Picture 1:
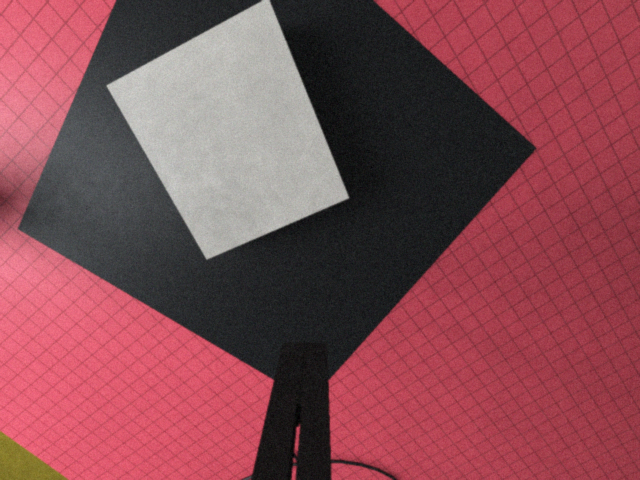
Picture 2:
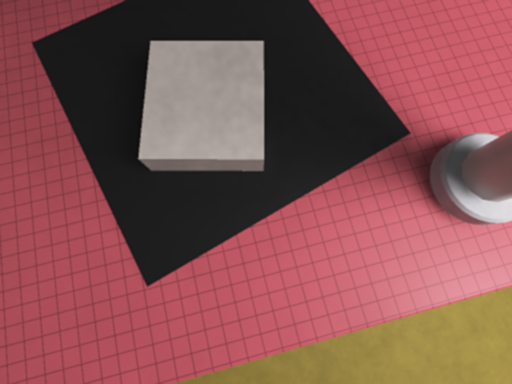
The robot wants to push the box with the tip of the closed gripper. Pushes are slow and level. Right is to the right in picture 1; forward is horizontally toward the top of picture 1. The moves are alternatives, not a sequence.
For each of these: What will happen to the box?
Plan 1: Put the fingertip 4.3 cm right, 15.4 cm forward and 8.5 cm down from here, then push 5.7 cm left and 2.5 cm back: It slides along with almost no turn.
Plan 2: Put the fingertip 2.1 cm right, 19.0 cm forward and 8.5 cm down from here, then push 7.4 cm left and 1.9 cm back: It slides, and turns counterclockwise by about 25° (seen from above).
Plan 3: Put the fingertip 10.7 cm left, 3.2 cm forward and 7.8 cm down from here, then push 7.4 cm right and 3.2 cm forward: It slides, and turns counterclockwise by about 35° (seen from above).
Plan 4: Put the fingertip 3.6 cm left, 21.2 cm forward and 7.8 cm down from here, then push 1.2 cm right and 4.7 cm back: It slides, and turns clockwise by about 15° (seen from above).
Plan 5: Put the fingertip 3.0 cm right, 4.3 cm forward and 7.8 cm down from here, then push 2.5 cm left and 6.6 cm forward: It slides, and turns counterclockwise by about 20° (seen from above).
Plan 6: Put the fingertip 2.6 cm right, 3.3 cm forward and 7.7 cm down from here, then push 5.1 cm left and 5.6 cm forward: It slides along with almost no turn.
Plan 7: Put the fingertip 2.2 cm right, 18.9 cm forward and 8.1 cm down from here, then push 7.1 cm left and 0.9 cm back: It slides, and turns counterclockwise by about 25° (seen from above).
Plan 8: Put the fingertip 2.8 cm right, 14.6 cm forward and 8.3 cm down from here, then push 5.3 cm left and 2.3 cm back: It slides along with almost no turn.
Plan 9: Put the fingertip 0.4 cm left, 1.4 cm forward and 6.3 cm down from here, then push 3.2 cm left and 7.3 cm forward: It slides along with almost no turn.
